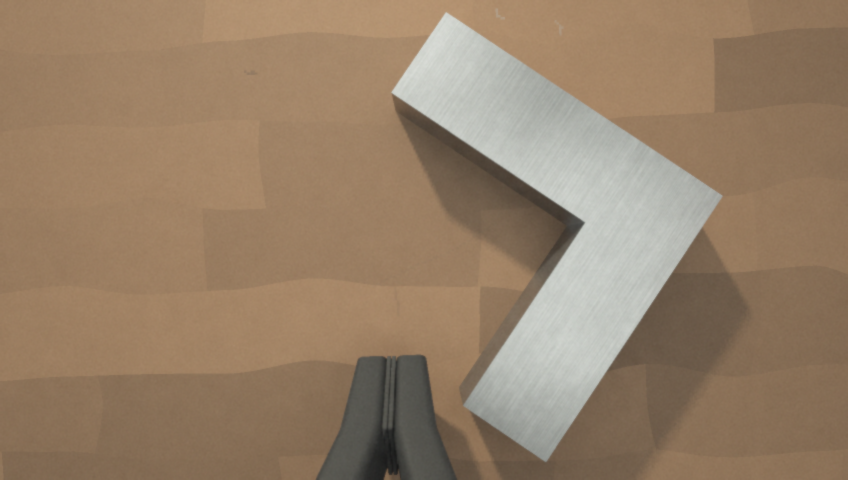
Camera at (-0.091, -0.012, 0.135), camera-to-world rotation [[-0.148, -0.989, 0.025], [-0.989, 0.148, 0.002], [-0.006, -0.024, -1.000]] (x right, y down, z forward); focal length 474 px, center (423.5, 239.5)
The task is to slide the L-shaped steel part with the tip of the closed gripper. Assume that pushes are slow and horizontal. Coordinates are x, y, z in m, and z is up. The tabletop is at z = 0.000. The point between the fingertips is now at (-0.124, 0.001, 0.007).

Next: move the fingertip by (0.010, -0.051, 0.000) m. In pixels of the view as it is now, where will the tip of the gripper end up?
(576, 312)

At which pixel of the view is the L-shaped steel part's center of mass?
(551, 223)

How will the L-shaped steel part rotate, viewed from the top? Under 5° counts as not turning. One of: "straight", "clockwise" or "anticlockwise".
anticlockwise
